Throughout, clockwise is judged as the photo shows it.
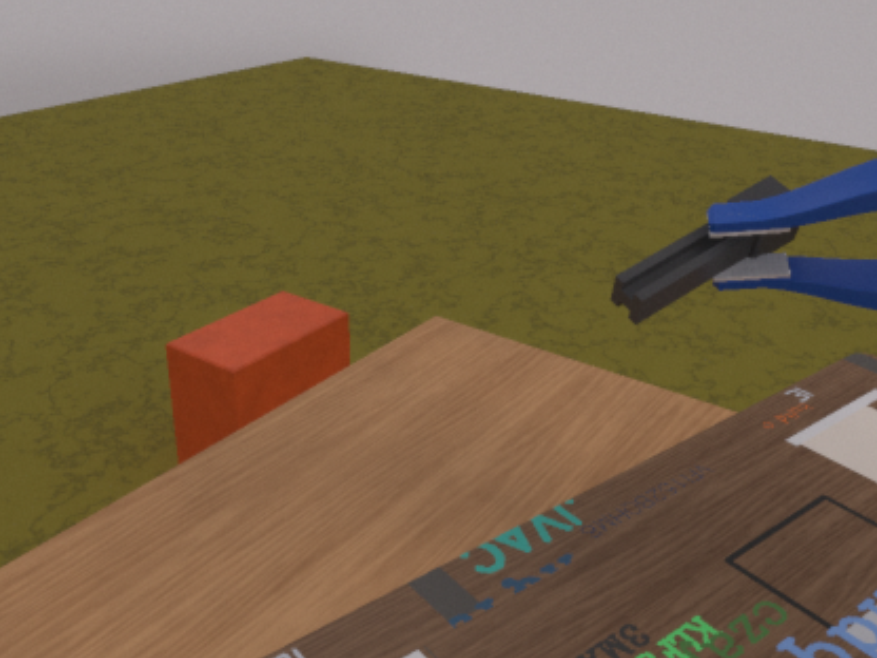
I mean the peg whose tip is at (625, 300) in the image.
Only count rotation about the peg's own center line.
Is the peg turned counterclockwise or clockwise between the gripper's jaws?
clockwise
